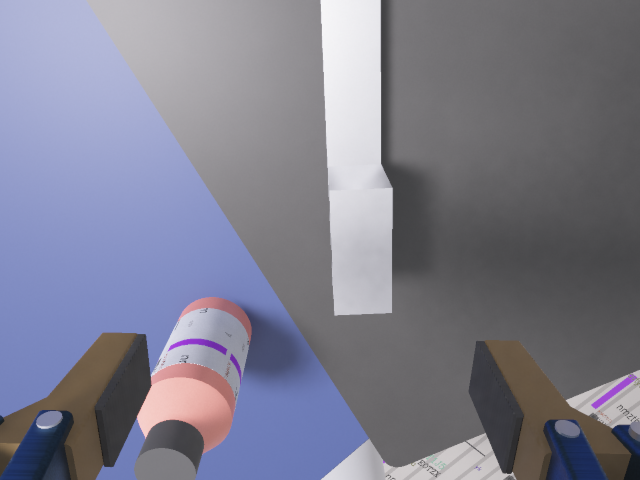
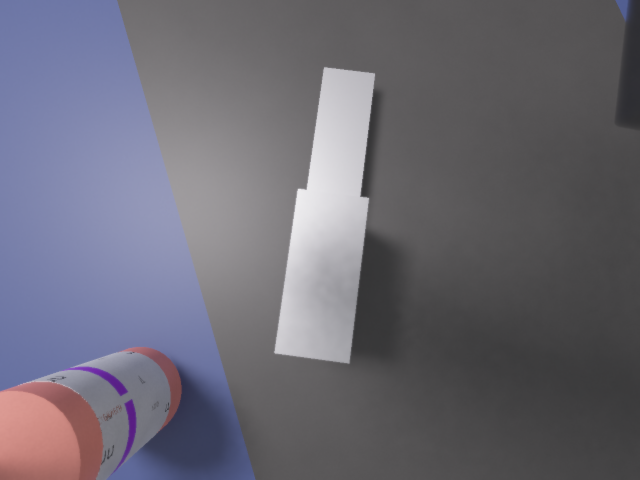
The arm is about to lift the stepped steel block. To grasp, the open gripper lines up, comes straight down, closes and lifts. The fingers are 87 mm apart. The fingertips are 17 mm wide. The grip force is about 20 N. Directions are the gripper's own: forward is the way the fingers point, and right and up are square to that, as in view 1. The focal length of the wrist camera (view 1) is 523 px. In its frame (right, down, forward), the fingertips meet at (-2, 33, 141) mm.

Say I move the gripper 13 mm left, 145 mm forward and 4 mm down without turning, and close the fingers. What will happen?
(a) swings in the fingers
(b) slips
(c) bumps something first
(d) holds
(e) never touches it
c
